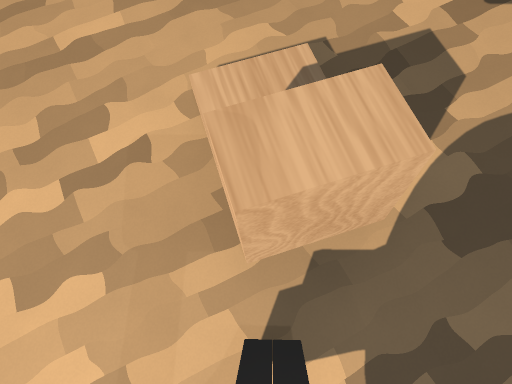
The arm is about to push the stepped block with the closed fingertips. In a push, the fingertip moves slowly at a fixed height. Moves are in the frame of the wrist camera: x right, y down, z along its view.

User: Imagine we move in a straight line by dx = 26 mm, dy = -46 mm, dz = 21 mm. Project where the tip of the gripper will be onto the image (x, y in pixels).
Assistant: (340, 209)

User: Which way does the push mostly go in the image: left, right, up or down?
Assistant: up

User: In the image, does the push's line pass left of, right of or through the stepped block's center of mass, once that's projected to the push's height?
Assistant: Right of it

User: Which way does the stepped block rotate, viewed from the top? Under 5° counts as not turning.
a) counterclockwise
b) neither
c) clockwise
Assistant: a
